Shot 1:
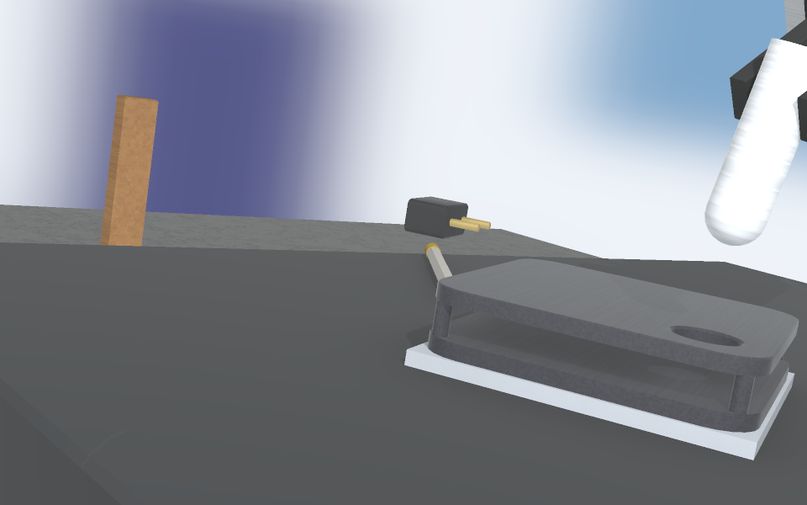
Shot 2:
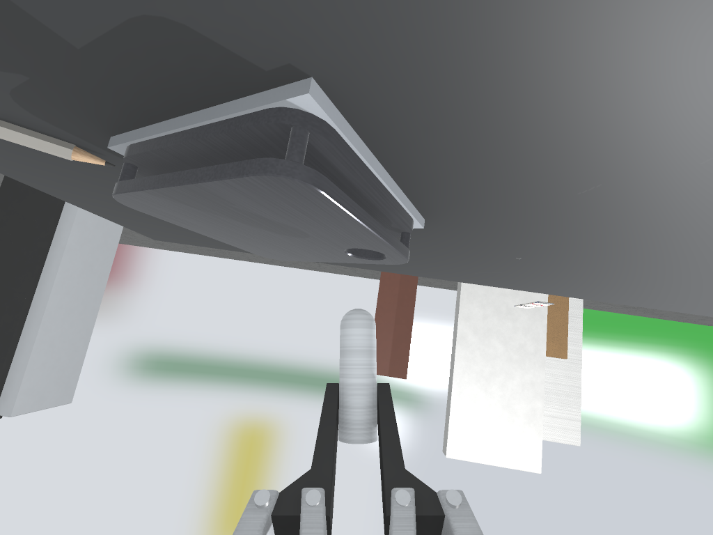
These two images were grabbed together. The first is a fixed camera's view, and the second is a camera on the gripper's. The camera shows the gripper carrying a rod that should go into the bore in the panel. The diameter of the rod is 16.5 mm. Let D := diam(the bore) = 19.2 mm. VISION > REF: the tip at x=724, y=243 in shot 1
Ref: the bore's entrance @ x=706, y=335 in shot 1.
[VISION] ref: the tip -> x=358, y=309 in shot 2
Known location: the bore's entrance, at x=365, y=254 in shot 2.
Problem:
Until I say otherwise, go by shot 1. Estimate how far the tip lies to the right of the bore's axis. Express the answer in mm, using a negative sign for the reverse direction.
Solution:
-0.1
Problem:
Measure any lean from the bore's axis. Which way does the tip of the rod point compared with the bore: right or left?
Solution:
Left
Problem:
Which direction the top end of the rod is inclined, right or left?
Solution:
It is inclined to the right.
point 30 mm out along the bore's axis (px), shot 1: x=728, y=229
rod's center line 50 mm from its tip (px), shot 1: x=795, y=66
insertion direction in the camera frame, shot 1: [-0.15, 0.98, 0.15]
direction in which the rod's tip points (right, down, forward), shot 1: [-0.31, 0.93, 0.21]
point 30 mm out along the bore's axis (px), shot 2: x=356, y=317
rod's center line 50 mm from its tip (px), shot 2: x=358, y=426
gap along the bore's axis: 26.1 mm
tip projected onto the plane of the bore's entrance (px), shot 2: x=366, y=254
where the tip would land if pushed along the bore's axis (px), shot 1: x=706, y=336
